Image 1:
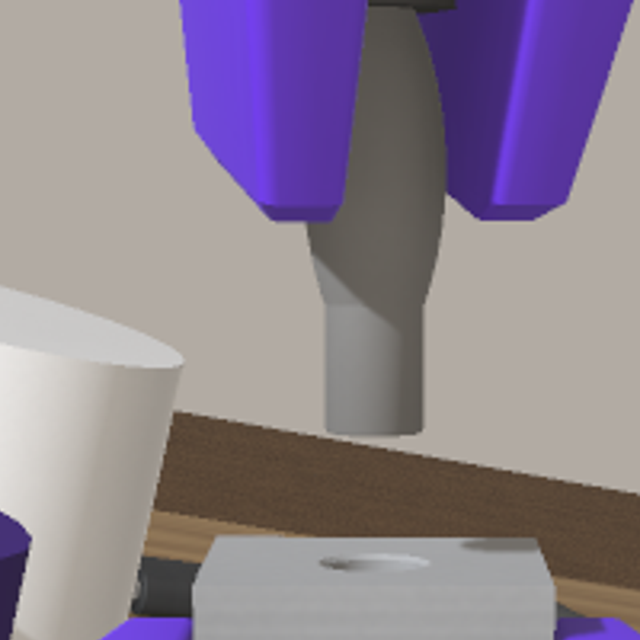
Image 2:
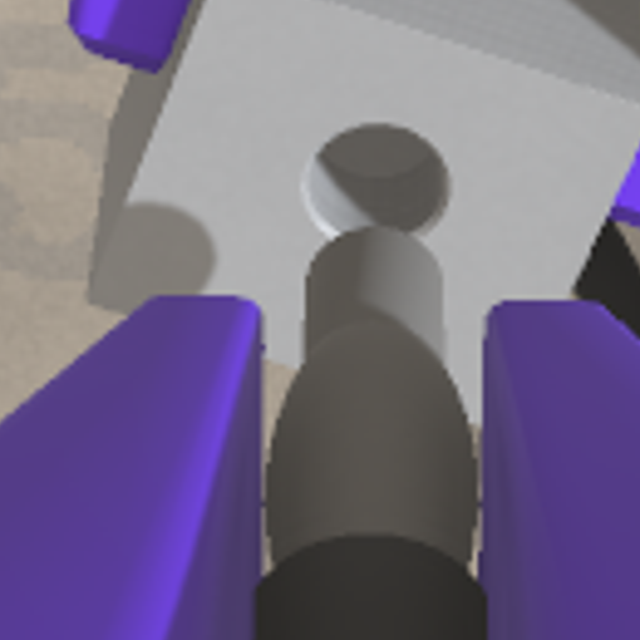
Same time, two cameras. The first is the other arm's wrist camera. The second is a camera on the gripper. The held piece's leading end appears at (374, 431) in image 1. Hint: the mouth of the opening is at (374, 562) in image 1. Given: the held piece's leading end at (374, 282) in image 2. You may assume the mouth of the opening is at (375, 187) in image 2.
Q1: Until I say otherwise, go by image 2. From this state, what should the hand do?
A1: It's lined up and straight, so slide it straight in.
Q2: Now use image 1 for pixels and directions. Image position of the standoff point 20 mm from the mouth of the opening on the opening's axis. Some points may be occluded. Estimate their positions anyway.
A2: (374, 266)
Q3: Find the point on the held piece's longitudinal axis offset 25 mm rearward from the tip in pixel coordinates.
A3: (374, 54)
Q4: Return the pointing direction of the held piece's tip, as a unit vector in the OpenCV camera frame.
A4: [0.00, 0.99, 0.14]
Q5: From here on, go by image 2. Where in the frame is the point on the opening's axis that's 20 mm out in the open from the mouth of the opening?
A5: (372, 411)
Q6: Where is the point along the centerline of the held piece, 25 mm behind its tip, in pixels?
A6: (370, 595)
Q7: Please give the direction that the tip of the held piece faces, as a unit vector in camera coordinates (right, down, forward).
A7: [0.02, -0.51, 0.86]
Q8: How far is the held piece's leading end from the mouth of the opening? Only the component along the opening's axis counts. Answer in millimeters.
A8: 8.9 mm
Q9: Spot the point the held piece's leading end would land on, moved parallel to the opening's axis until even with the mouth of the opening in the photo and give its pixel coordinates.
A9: (375, 187)
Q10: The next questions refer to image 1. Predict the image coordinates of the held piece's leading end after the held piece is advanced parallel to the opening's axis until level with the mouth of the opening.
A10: (374, 562)
